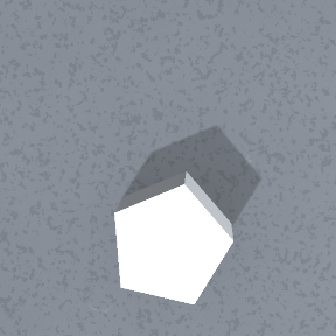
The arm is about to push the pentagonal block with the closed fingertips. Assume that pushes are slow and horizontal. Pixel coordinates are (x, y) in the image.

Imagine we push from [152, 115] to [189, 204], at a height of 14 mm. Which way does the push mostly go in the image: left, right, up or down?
down

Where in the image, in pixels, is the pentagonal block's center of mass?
[171, 236]

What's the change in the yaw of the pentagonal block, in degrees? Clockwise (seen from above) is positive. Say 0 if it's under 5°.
26
